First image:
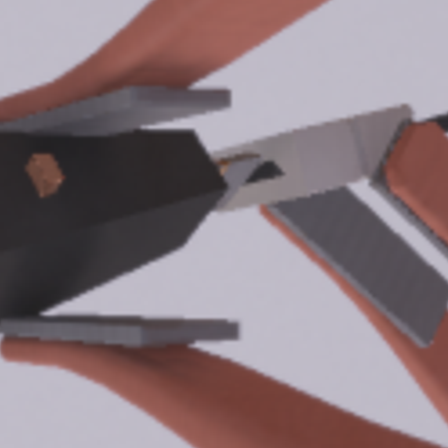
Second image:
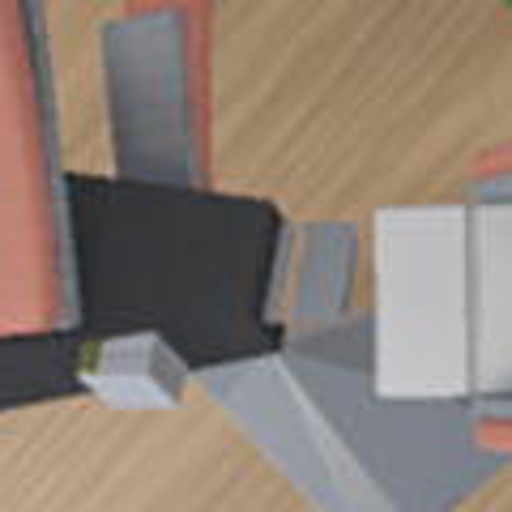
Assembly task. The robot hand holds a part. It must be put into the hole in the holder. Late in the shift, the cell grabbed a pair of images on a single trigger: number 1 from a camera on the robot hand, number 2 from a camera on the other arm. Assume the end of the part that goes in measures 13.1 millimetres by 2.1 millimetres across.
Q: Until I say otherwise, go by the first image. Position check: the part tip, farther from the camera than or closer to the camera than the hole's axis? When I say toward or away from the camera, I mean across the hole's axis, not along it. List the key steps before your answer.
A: The first image: tip at (240, 176), hole at (252, 174)
The second image: tip at (350, 274), hole at (390, 303)
Let g be the gap along the axis, d the offset away from the first image's camera, and s the offset downward in the first image
s ≈ 0.0 mm
In the first image it looks 1.6 mm out along the axis: 0.78 g + 0.63 d = 1.6
In the second image it looks -3.4 mm across the axis (down is positive): 1.0 d - 0.03 s = -3.4
Solving: g = 4.8 mm, d = -3.4 mm
=> Closer

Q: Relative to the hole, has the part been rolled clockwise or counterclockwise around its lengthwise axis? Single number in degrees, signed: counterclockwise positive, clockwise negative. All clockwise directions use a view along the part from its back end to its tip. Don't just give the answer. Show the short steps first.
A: Across its tip, its midline runs from (237, 171) to (244, 182)
Matched to the hole, that would run from (239, 169) to (242, 183)
So it's rolled about 27° counterclockwise
=> 27

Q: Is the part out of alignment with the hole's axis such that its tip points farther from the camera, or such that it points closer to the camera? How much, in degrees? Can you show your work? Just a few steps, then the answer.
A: If it were straight, the part would be seen about 51° from end-on
It's seen about 51° from end-on
Its back end leans 51 - 51 = 0°
=> 0°

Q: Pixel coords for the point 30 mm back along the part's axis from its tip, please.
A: (58, 221)

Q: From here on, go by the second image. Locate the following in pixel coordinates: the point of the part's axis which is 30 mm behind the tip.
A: (117, 282)

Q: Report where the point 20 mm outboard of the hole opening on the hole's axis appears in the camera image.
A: (230, 307)

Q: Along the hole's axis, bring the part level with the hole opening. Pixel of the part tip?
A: (390, 273)

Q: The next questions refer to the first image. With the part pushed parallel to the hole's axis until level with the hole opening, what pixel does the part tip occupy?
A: (267, 170)
